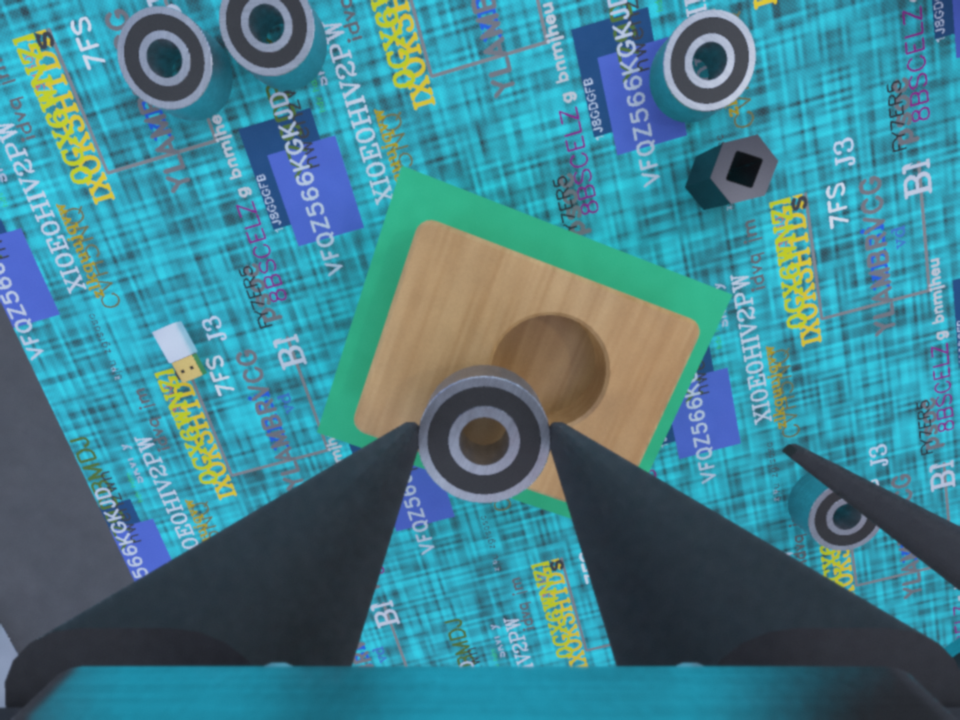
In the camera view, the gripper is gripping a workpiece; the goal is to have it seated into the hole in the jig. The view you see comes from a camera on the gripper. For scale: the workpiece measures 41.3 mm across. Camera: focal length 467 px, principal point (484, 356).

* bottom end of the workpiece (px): (484, 423)
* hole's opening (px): (548, 373)
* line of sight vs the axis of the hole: 16°
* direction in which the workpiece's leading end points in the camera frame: [0.00, -0.18, 0.98]
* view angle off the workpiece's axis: 18°
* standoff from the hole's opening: 8.5 mm
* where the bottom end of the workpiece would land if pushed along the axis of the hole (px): (483, 415)

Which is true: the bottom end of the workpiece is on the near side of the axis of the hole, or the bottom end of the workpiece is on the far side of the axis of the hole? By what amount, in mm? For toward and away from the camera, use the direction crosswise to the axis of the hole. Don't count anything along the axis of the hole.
far side, 8.8 mm

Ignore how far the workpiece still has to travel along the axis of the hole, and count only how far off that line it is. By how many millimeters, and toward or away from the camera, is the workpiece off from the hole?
8.8 mm away from the camera.

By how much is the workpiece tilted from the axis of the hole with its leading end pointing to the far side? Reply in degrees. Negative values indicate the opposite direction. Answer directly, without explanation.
1

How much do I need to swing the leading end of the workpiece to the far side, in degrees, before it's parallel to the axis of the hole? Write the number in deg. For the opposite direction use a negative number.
-1
